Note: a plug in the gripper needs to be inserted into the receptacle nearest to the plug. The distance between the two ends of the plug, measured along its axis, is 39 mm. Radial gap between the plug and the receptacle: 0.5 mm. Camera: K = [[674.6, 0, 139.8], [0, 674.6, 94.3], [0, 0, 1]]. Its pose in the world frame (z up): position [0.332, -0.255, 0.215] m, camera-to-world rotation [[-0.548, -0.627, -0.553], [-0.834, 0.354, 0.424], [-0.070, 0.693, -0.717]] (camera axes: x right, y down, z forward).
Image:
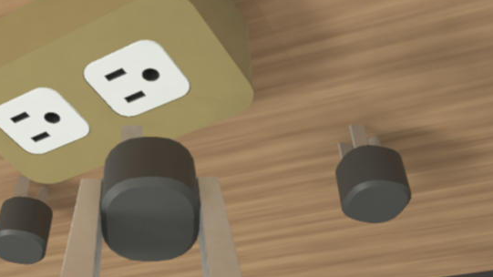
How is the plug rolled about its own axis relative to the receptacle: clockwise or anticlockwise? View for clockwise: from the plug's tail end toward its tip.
Clockwise
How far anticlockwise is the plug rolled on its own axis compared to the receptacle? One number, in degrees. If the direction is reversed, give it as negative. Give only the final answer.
-32
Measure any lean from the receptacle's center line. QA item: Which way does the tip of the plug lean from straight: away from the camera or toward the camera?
The tip leans 15° away from the camera.
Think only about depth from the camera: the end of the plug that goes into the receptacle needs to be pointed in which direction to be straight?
Toward the camera
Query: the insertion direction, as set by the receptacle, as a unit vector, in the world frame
[0.00, 0.00, -1.00]
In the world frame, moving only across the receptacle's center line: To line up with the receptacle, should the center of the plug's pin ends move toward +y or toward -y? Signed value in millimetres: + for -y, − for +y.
-10.8
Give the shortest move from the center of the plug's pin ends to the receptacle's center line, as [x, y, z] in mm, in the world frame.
[-4.4, 10.8, 0.0]
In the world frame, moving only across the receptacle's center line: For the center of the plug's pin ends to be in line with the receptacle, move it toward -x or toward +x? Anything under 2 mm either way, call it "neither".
-x
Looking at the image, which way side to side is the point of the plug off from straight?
Left
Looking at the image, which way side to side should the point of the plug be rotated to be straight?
Right
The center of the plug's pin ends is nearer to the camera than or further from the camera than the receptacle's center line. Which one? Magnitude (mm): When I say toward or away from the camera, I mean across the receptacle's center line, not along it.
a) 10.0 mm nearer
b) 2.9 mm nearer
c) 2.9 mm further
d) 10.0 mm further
a
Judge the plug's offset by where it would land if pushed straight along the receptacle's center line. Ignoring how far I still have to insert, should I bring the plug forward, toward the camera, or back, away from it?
I should bring it back.
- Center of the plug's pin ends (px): (149, 143)
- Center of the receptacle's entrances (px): (136, 80)
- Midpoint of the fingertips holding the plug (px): (149, 196)
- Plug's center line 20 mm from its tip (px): (149, 182)
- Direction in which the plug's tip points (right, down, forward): [0.00, -0.48, 0.88]
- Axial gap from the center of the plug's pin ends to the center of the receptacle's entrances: 38.7 mm
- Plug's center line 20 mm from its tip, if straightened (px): (144, 195)
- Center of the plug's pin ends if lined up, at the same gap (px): (128, 162)
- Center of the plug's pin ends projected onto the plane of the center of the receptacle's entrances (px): (155, 61)
